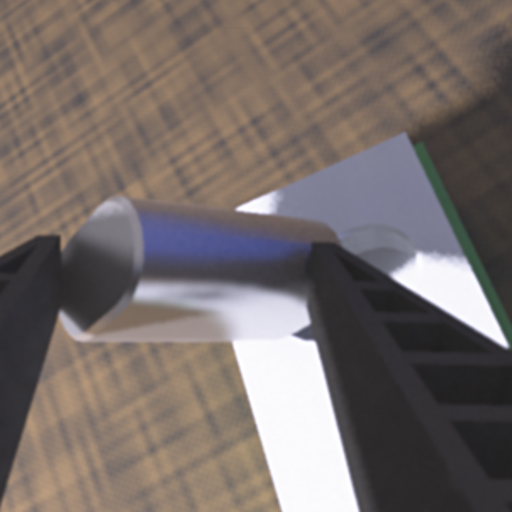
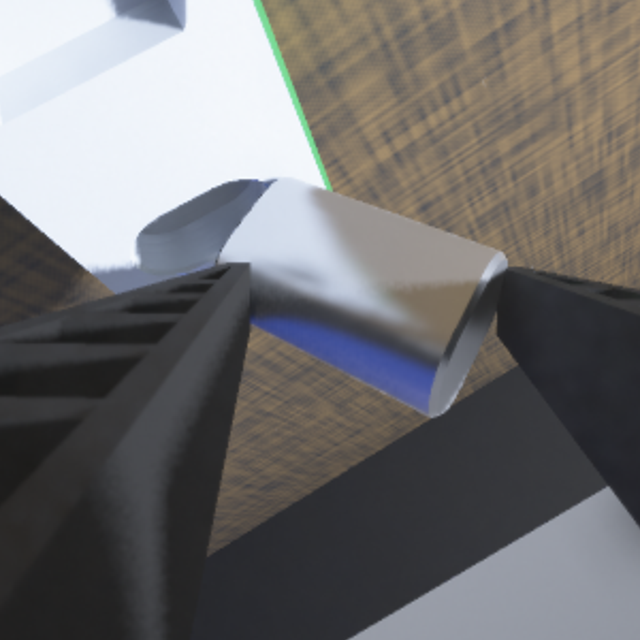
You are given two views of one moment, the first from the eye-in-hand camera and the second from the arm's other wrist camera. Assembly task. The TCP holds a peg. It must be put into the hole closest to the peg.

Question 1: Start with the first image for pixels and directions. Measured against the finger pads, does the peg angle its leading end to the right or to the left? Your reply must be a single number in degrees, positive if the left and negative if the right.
-56
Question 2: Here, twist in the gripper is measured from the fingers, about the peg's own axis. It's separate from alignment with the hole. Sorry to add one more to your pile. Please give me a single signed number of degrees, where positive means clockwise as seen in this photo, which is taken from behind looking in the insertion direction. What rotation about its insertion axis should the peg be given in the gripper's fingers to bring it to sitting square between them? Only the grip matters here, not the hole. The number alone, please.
24
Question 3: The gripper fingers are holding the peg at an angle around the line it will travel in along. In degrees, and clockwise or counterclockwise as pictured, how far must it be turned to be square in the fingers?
24 degrees, clockwise
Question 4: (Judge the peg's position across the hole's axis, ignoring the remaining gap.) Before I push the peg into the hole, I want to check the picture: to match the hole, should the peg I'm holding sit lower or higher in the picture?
higher
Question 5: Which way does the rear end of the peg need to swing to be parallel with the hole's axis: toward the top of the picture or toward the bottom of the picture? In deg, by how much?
10 degrees up
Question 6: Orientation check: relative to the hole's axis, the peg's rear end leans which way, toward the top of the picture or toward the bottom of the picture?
down
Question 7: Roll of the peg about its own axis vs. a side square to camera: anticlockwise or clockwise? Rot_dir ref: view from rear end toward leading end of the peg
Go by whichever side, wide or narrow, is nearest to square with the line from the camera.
anticlockwise
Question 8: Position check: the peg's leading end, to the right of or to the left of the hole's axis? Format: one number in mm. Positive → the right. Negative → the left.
-10
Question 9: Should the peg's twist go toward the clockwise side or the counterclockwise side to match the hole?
counterclockwise
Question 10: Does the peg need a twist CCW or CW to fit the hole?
It needs a 5° twist CCW.
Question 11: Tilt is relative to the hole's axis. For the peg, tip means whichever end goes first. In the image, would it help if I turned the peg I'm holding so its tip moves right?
No
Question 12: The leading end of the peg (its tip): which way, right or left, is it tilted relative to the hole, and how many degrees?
Right, 32°
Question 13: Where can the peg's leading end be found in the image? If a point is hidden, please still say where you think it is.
(294, 281)
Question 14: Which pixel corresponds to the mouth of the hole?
(343, 282)
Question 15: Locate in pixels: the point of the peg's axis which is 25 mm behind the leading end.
(210, 277)
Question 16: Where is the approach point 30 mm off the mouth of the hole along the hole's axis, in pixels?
(311, 235)
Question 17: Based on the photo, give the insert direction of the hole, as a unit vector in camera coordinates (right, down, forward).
[0.40, 0.34, 0.85]
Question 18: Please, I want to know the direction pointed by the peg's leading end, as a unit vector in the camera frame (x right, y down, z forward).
[0.82, 0.05, 0.57]
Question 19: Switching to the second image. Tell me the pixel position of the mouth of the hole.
(206, 229)
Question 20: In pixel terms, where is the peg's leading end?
(257, 241)
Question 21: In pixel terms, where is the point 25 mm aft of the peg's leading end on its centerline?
(347, 280)
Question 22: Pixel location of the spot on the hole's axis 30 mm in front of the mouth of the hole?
(249, 330)
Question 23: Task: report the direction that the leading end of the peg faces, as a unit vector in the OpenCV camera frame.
[-0.82, -0.30, 0.49]
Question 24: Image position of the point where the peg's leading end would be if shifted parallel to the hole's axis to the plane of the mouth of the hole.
(242, 211)
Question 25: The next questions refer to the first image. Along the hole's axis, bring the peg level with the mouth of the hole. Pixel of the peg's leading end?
(305, 295)
